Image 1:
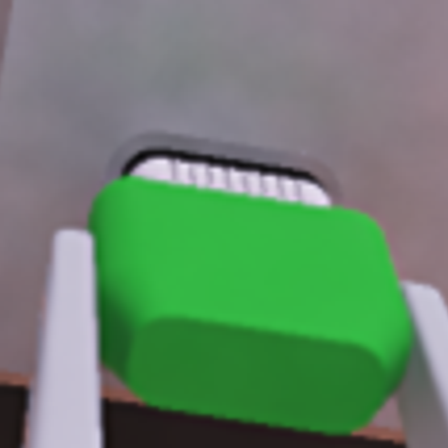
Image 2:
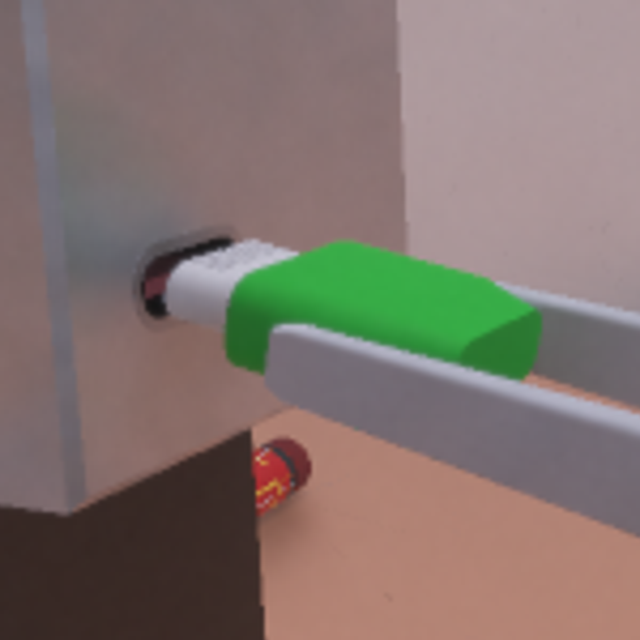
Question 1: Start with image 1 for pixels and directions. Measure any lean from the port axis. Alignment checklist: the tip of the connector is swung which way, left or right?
right

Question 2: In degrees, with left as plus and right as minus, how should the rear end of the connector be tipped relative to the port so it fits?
-3°

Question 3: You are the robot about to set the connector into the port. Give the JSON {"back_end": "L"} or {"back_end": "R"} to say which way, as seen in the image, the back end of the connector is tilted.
{"back_end": "L"}

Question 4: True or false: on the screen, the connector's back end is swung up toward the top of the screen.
False

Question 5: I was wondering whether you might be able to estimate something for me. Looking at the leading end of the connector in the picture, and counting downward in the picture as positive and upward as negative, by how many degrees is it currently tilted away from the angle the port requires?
-11°

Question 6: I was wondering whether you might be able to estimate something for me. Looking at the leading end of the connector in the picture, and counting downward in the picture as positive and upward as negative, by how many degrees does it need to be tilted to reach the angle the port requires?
+11°
